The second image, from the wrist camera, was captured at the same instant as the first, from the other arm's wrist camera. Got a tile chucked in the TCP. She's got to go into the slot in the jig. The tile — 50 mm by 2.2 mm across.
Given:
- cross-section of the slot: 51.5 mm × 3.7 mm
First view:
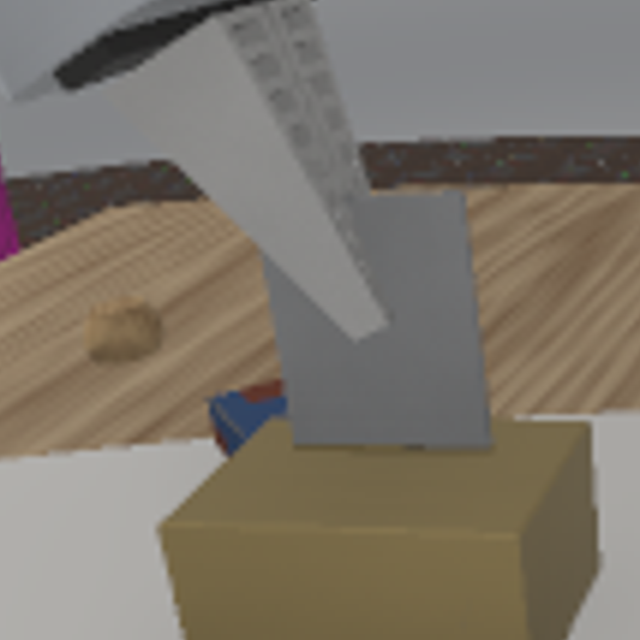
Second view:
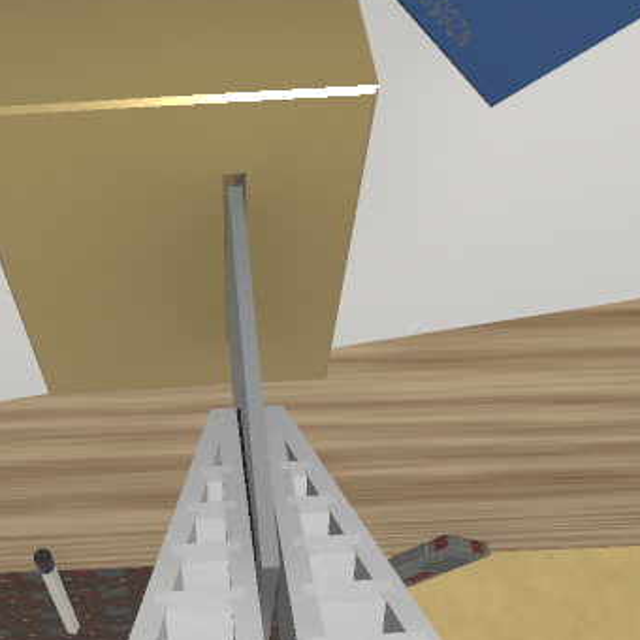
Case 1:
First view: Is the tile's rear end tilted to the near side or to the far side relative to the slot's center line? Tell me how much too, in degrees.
0 degrees
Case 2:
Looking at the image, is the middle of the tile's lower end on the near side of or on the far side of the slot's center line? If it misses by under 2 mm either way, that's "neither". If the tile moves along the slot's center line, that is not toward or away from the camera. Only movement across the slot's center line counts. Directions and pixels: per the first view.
neither
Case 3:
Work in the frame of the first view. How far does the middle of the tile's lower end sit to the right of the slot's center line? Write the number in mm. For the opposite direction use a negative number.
0.3
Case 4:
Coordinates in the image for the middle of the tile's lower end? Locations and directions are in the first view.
x=391, y=444
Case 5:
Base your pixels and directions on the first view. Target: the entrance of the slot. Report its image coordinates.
x=390, y=449
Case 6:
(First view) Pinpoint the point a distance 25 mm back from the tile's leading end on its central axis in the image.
x=377, y=347
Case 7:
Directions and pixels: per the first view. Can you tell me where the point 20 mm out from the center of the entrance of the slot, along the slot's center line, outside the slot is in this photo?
x=379, y=372
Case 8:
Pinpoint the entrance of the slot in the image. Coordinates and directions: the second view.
x=234, y=270
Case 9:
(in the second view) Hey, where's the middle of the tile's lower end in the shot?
x=234, y=277
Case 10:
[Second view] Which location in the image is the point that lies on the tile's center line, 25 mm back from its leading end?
x=245, y=396
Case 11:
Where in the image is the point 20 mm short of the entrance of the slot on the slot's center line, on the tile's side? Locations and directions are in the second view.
x=242, y=363
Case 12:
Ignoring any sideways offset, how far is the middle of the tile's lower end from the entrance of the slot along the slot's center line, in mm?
1.4 mm
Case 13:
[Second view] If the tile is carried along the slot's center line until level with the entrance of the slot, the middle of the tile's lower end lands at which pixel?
x=234, y=271
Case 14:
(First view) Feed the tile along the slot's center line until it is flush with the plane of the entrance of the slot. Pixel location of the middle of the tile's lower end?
x=392, y=449
